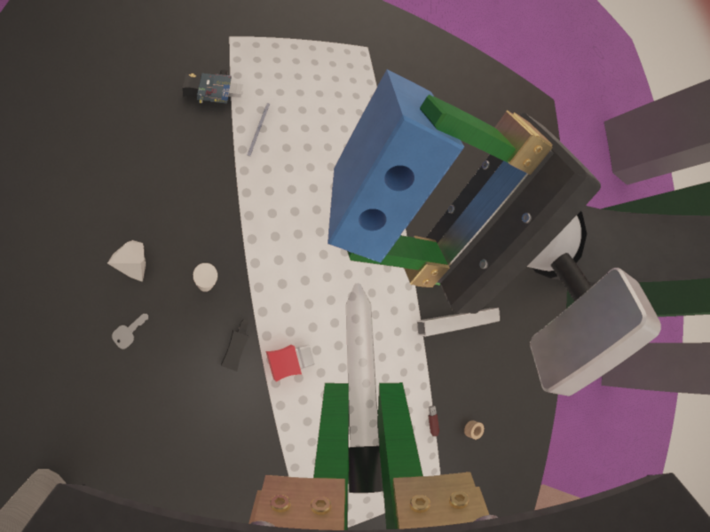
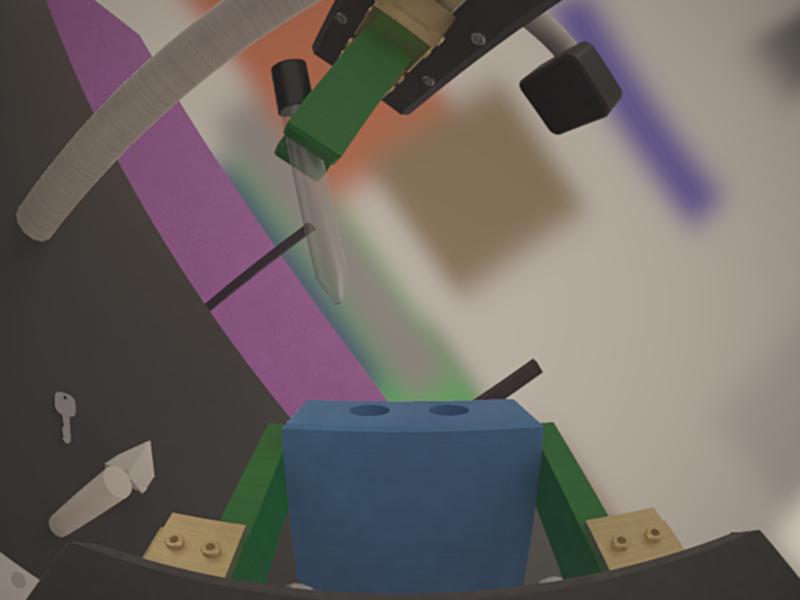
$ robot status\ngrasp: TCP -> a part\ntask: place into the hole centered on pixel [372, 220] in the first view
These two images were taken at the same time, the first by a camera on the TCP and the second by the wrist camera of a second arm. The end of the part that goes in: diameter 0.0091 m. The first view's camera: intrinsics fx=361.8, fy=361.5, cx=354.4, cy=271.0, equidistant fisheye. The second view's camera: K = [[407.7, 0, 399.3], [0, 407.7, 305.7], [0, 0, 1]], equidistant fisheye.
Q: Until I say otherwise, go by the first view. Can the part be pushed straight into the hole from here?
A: No. Swing the part's tail end 14.7° closer to the camera, pivoting on its leading end. Move the part 7 mm right and 6 mm closer to the camera. Then guide it straight in.
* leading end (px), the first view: (357, 284)
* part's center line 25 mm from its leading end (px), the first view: (360, 350)
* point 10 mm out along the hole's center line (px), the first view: (373, 235)
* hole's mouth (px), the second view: (369, 410)
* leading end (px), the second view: (338, 303)
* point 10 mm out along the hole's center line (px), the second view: (368, 375)
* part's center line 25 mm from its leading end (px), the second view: (318, 216)
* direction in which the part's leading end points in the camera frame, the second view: [0.21, 0.96, 0.16]
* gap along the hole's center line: 30 mm
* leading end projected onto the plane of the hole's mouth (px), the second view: (340, 406)
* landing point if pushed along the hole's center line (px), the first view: (356, 232)
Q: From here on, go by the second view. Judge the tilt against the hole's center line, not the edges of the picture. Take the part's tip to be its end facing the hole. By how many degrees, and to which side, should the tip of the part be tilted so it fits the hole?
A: 13.2° to the left
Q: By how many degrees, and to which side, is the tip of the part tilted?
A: 13.2° to the right
